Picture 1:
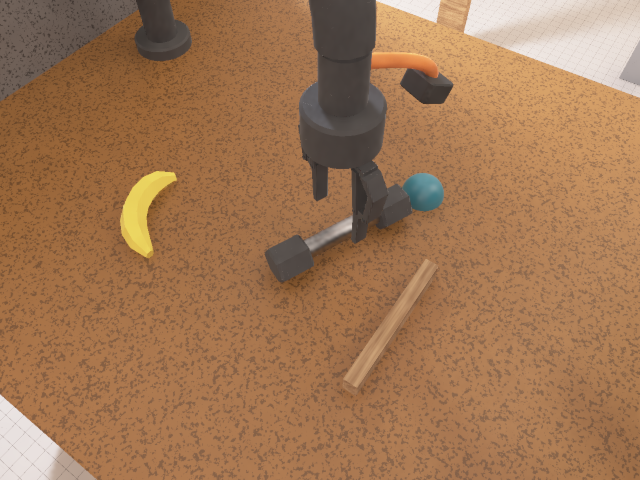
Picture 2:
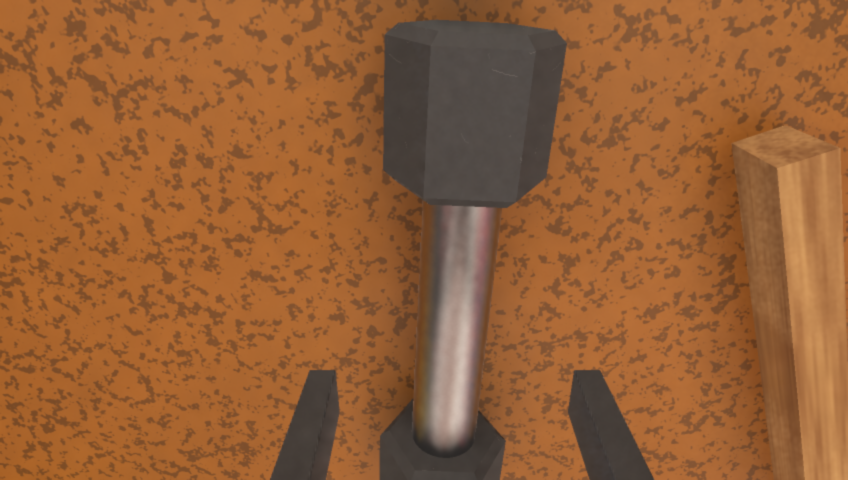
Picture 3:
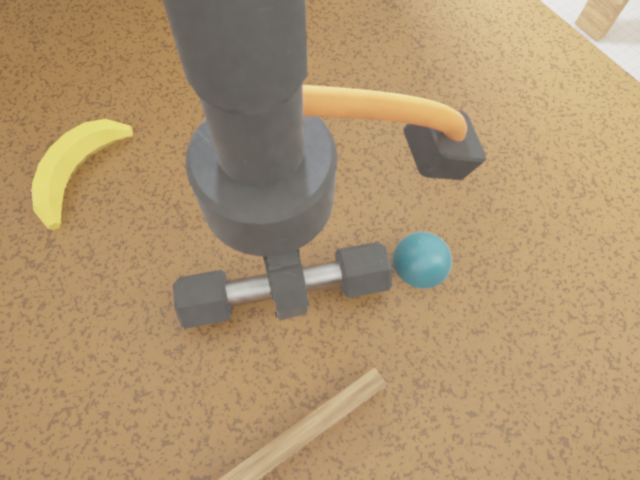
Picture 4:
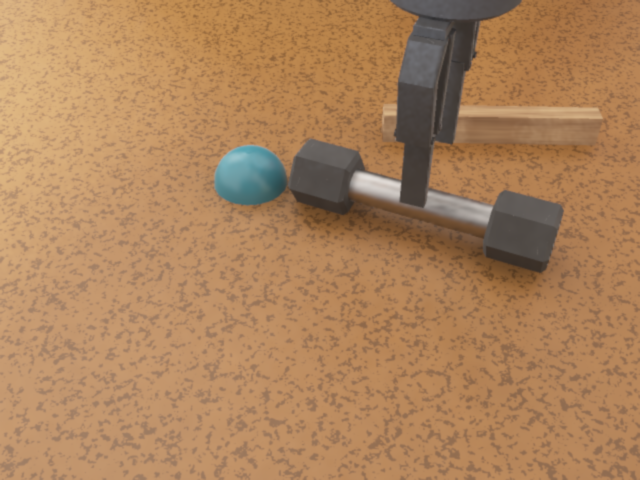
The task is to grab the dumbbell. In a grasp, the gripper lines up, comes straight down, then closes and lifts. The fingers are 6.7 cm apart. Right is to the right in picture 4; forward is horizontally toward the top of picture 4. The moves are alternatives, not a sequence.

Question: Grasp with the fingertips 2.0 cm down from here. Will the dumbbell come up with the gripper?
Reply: No

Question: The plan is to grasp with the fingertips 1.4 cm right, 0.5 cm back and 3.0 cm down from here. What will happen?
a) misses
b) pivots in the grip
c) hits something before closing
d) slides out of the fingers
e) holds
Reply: d
